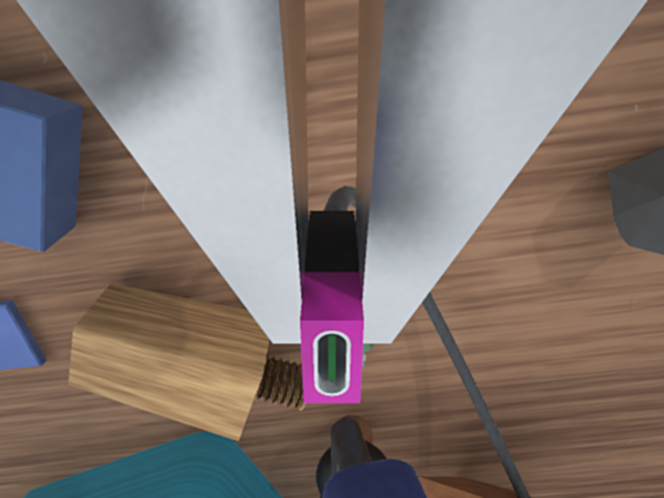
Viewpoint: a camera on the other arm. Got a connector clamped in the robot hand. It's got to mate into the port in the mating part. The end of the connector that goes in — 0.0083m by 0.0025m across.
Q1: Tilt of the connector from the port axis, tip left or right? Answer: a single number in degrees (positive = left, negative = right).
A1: +12
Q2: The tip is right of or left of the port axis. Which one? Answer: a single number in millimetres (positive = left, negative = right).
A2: -1.1
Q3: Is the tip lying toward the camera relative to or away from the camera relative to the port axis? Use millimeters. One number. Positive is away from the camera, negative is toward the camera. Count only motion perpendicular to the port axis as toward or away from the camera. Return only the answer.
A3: +1.3
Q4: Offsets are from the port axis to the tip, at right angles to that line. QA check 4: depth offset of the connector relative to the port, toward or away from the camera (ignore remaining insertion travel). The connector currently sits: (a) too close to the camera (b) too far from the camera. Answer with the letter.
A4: b
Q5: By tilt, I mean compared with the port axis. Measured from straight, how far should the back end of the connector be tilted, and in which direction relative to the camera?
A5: 9°, away from the camera
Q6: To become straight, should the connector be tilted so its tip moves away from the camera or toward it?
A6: It should be tilted so its tip moves toward the camera.
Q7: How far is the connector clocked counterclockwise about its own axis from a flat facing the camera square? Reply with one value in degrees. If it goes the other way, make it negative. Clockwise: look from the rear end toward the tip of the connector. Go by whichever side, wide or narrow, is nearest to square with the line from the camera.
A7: -11
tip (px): (344, 452)
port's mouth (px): (332, 364)
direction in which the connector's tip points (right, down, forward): [-0.21, -0.39, 0.90]
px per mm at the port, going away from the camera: 6.8
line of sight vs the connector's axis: 50°
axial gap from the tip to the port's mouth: 8.9 mm
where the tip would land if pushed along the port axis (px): (342, 373)
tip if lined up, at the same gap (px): (332, 443)
